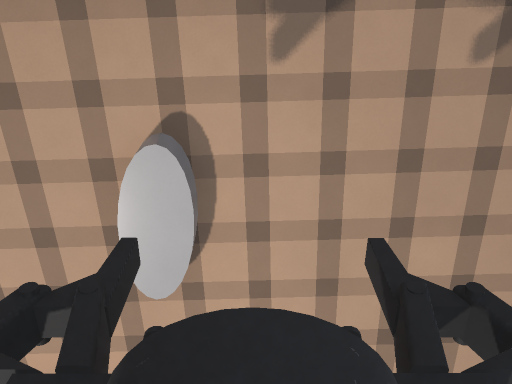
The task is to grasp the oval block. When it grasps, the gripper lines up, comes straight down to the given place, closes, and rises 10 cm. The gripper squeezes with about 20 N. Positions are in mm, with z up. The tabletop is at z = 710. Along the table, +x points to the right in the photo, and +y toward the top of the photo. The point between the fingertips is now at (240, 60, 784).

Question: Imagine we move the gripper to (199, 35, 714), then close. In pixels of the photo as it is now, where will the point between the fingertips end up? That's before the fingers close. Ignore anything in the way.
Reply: (168, 215)

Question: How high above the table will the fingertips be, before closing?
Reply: 4 mm

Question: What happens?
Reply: It's held firmly, and lifts cleanly.

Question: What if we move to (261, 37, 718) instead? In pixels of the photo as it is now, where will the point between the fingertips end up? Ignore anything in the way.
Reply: (297, 215)

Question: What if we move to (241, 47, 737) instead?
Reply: (255, 216)

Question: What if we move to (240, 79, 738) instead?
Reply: (252, 145)

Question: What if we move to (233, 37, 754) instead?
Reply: (236, 258)
